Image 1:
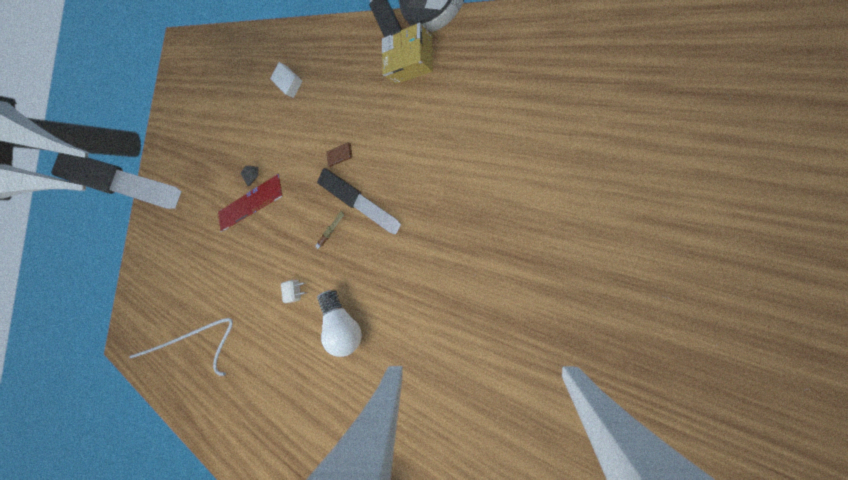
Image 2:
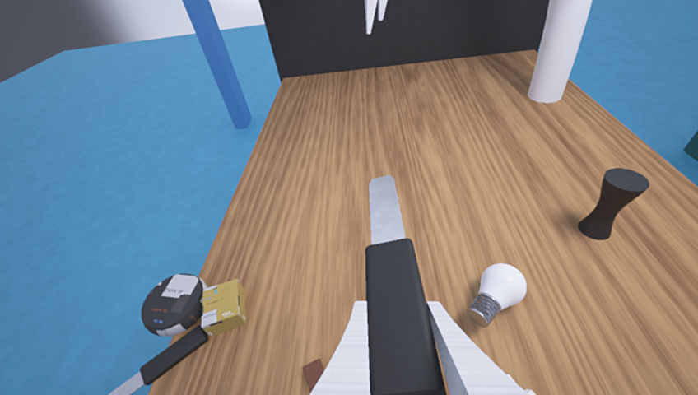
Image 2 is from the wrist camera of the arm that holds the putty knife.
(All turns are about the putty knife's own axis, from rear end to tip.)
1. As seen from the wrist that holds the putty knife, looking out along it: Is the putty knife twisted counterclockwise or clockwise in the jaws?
Counterclockwise
